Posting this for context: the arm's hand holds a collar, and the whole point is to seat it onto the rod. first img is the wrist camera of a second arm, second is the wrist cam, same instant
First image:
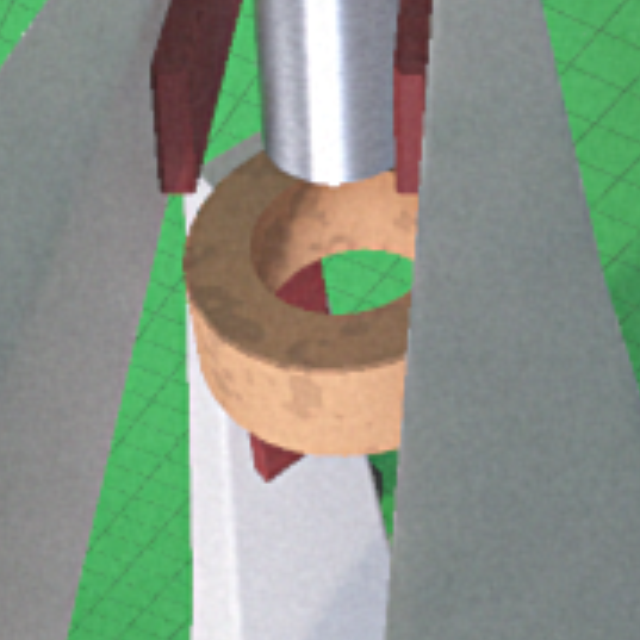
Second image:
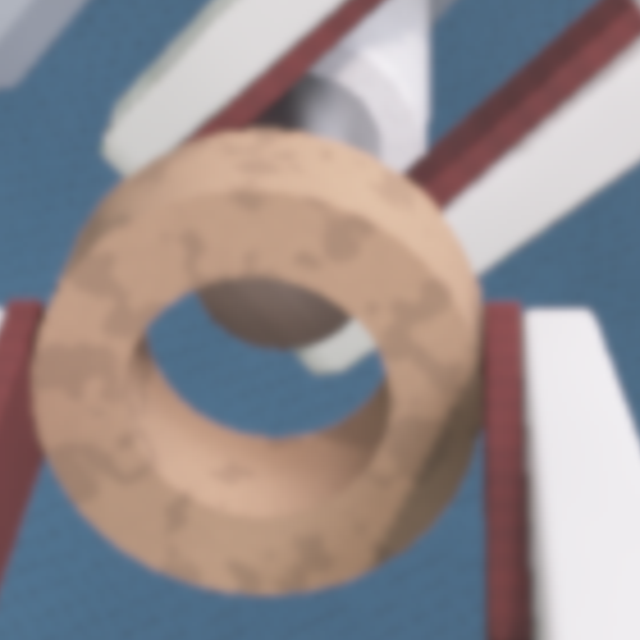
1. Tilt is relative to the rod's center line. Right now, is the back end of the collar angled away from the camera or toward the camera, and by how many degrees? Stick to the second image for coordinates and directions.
Away from the camera, 4 degrees
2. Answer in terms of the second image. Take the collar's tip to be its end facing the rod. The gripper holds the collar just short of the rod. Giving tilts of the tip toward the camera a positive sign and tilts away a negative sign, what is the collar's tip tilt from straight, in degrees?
+4°
